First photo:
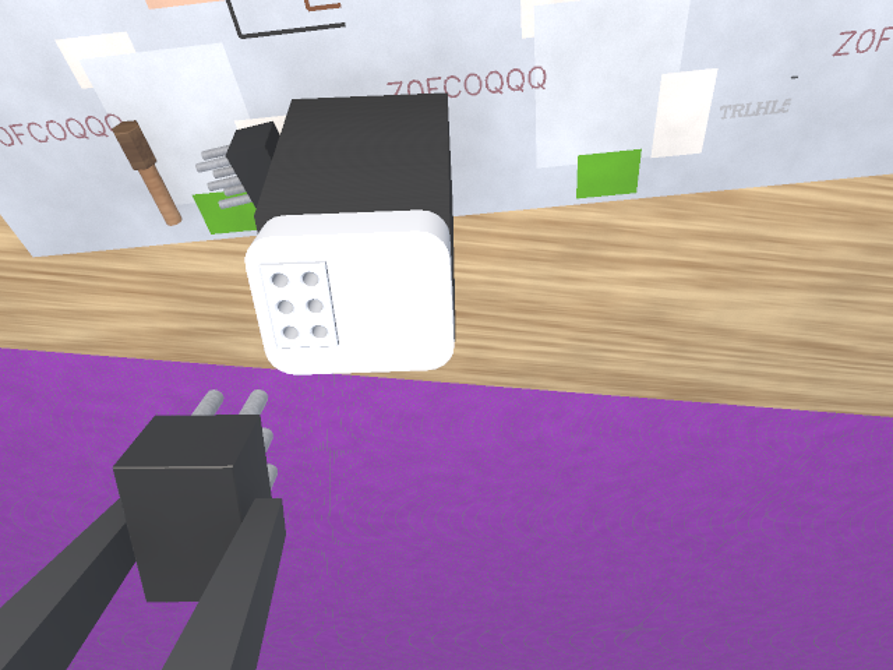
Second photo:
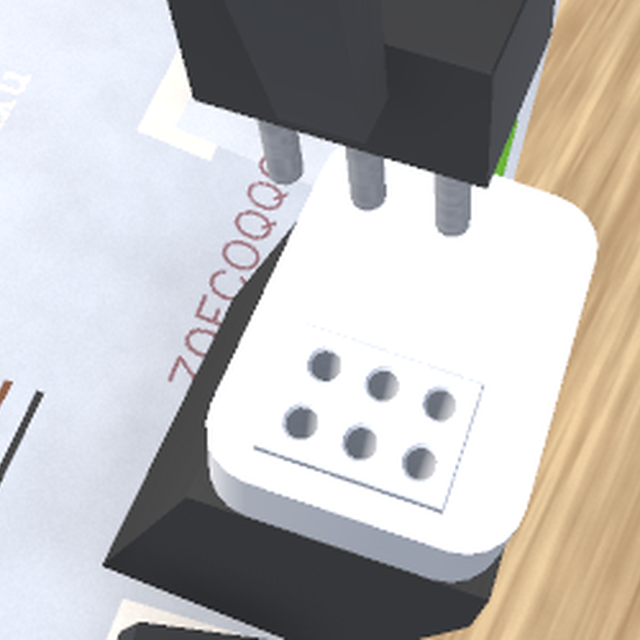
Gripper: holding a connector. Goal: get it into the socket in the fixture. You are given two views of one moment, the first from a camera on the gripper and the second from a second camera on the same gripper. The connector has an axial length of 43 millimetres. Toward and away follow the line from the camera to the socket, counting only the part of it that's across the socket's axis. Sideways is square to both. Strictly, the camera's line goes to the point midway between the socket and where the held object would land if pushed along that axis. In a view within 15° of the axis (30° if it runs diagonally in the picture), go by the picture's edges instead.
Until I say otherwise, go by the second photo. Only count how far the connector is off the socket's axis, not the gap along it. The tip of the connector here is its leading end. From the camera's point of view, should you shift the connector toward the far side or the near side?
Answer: The near side

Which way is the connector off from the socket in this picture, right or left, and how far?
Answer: Left, 7 mm

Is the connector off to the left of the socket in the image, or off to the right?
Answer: It's off to the left.

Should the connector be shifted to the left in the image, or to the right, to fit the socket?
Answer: It should be shifted to the right.

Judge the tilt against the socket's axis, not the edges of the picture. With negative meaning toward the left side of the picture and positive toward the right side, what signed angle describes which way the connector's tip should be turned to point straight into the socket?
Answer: -8°

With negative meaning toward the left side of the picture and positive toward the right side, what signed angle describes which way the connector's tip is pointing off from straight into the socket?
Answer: +8°

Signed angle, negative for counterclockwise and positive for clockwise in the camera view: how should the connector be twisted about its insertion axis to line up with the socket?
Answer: -2°

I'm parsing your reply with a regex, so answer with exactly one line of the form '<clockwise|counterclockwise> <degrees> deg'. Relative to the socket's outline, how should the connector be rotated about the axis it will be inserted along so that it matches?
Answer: counterclockwise 2 deg

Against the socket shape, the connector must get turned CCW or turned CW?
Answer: CCW
